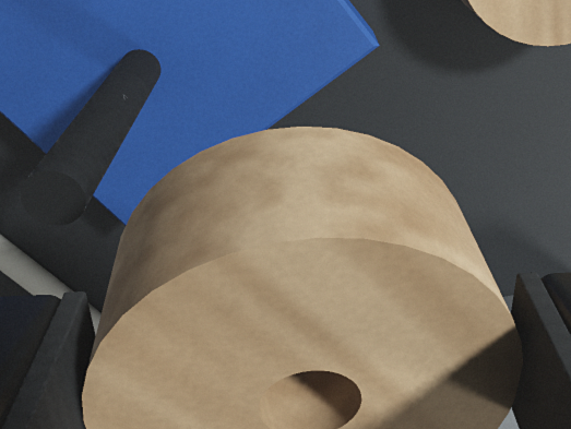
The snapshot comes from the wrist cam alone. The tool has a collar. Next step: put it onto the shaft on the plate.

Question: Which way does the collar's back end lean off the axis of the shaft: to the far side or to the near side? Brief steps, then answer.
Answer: Leading end at (296, 273)
10 mm back along its center line: (304, 344)
If it were straight, that would be at (297, 336)
The difference has a component of 6.9 px to the far side
At about 7.94 px/mm, that's 6.9 / 7.94 = 0.9 mm
Its back end leans asin(0.9 / 10) = 5° that way, so its leading end points to the near side
Final answer: far side

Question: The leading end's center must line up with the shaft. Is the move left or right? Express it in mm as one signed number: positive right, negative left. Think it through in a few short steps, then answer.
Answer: Leading end at (296, 273), shaft at (53, 198)
Gap along the axis ≈ 11.5 mm
Pushed straight on, it lands at (295, 218)
Its miss has a component of 237.5 px right
Scale that way ≈ 7.72 px/mm
Offset = 237.5 / 7.72 = 30.8 mm
Final answer: -30.8

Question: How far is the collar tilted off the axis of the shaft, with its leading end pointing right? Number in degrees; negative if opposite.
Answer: -6
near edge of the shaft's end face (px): (59, 172)
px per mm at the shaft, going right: 8.1
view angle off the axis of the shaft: 37°
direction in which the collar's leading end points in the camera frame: [-0.11, -0.48, 0.87]
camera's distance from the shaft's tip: 8.8 cm
